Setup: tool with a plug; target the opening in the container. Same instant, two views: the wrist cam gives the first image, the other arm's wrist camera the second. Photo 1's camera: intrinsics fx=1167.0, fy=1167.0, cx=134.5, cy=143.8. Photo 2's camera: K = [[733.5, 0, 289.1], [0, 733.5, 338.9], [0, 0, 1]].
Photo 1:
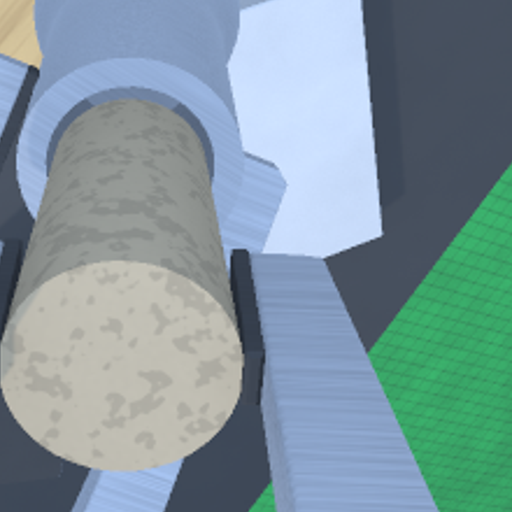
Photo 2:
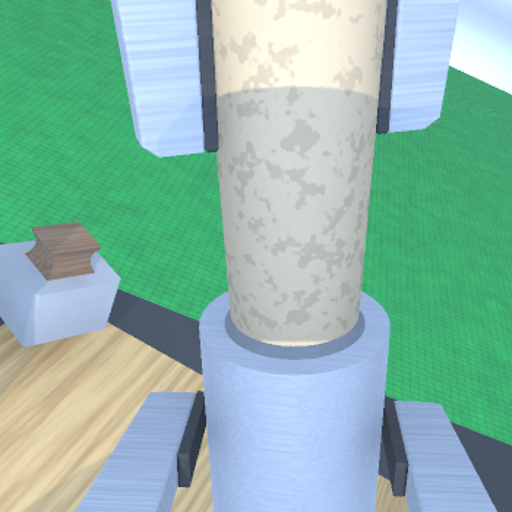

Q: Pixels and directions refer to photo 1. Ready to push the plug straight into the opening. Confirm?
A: Yes. It's lined up and straight, so guide it straight in.
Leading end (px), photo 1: [129, 171]
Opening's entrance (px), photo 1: [130, 166]
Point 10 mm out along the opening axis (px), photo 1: [128, 202]
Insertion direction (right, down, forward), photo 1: [0.01, -0.37, 0.93]
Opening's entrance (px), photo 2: [294, 320]
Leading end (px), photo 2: [294, 311]
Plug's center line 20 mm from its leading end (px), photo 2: [295, 173]
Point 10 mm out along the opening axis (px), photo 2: [294, 256]
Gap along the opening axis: 1.4 mm
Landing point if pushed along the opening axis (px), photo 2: [294, 320]
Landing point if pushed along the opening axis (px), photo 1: [130, 166]
